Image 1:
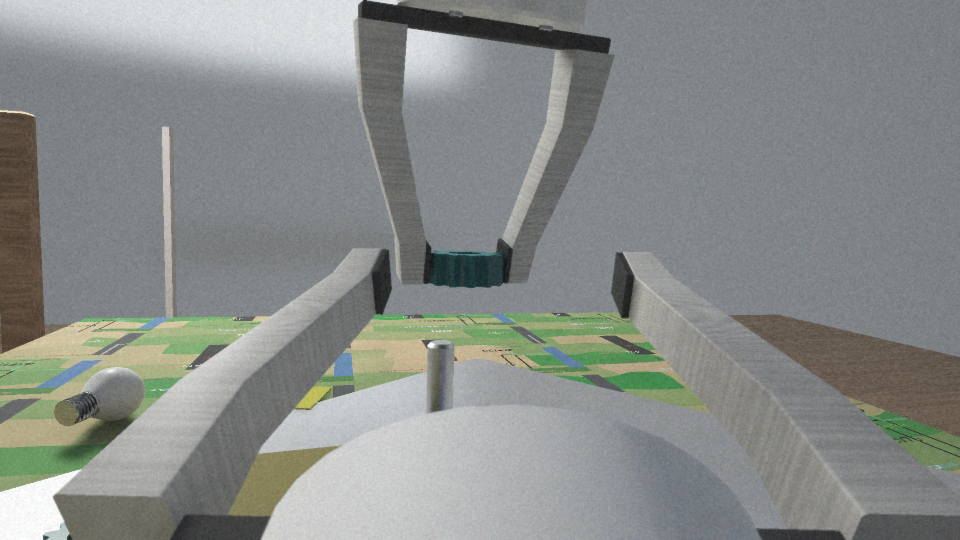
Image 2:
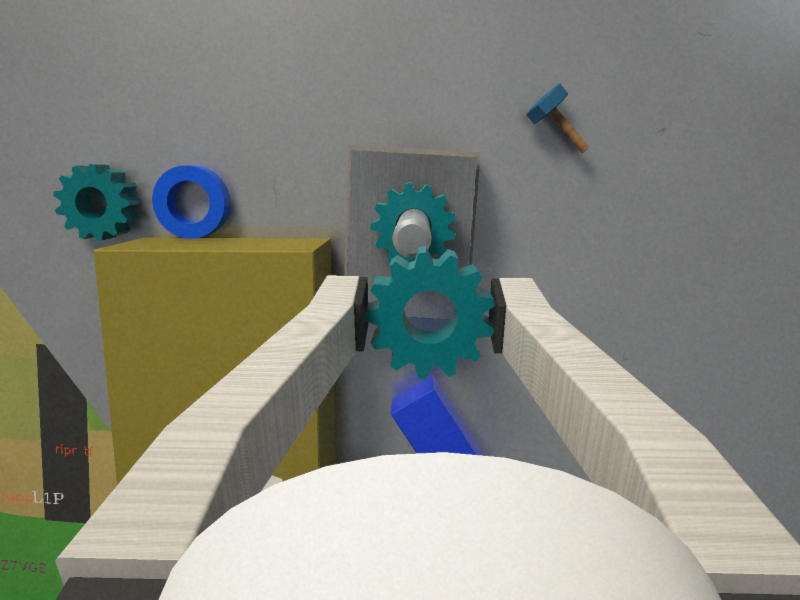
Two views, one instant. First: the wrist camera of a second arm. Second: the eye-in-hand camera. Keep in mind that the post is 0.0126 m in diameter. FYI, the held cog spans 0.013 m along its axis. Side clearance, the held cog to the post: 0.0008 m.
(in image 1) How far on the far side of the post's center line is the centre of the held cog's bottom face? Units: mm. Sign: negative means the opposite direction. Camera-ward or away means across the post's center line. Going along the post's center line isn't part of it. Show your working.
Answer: Leading end at (464, 282), post at (441, 342)
Gap along the axis ≈ 29.8 mm
Pushed straight on, it lands at (461, 349)
Its miss has a component of 7.2 px toward the camera
Scale that way ≈ 0.53 px/mm
Offset = 7.2 / 0.53 = 13.6 mm
=> -13.6

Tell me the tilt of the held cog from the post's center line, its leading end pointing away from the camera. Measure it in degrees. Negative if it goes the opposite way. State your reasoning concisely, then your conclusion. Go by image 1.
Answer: If it were straight, the held cog would be seen about 83° from end-on
It's seen about 83° from end-on
Its tail end leans 83 - 83 = 0°
=> 0
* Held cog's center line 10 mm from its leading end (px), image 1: (464, 260)
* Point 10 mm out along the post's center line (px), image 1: (441, 321)
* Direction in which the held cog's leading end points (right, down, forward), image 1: [-0.03, 0.99, 0.10]
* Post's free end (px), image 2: (411, 238)
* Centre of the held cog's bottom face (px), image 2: (429, 306)
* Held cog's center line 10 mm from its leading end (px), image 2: (429, 314)
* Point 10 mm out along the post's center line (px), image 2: (411, 242)
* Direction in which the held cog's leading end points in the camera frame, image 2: [0.03, -0.20, 0.98]
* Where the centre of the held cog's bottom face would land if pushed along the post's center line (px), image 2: (428, 287)
